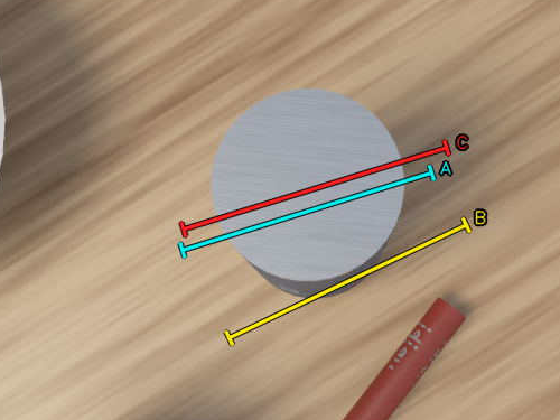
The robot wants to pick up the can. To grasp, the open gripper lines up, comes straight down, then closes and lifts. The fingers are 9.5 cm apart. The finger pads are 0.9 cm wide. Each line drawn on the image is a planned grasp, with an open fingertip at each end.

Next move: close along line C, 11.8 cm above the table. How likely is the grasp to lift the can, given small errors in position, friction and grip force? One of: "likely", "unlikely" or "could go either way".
likely
